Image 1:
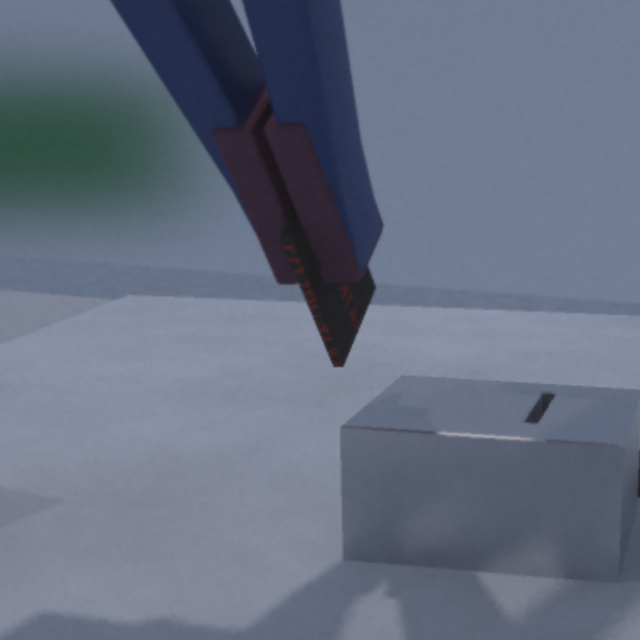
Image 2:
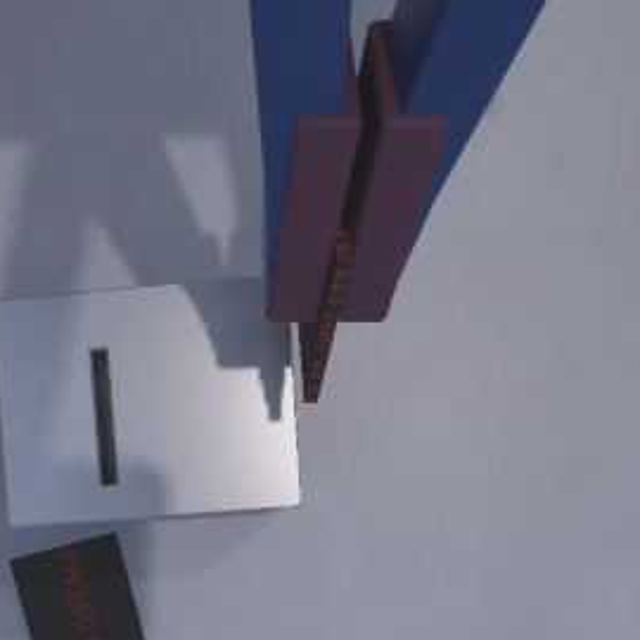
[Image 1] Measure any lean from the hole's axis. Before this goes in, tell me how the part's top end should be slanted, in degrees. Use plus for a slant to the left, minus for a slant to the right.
-14°

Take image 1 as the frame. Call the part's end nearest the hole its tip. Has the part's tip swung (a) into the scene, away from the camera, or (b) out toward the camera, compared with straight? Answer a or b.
a

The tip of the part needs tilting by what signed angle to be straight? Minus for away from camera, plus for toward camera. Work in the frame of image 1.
+28°

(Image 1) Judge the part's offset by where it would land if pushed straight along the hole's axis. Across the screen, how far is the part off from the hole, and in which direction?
38 mm to the left

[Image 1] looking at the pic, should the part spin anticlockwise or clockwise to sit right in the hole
anticlockwise

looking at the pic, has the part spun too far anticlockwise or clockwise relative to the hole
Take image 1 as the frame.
clockwise

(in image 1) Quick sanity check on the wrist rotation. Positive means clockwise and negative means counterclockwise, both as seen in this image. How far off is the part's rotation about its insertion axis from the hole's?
3°
